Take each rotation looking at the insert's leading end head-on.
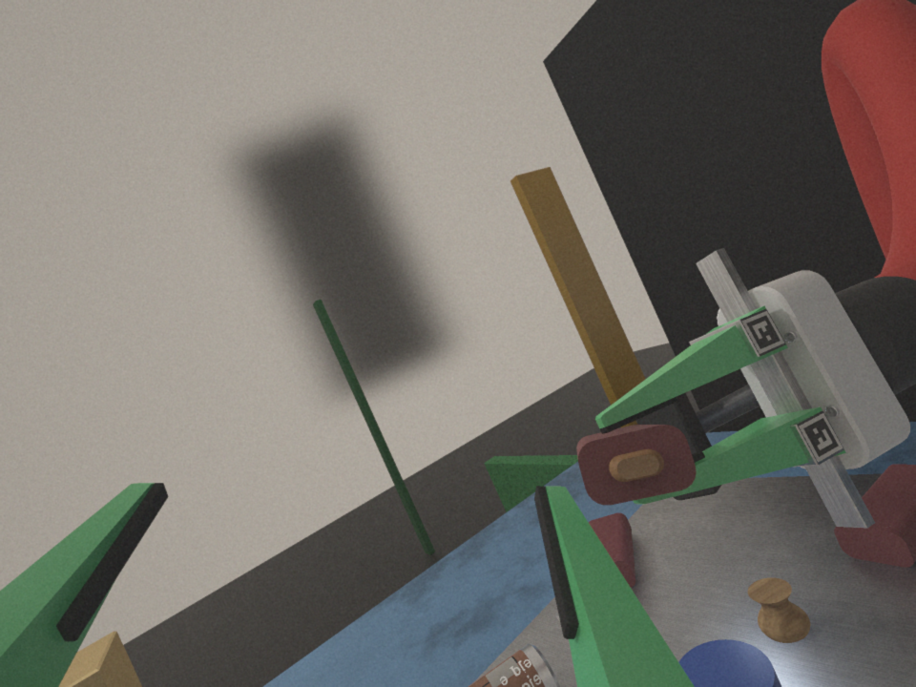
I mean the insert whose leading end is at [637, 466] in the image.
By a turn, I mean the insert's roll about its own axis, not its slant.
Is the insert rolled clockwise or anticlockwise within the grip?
clockwise
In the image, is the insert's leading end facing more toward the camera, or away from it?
toward
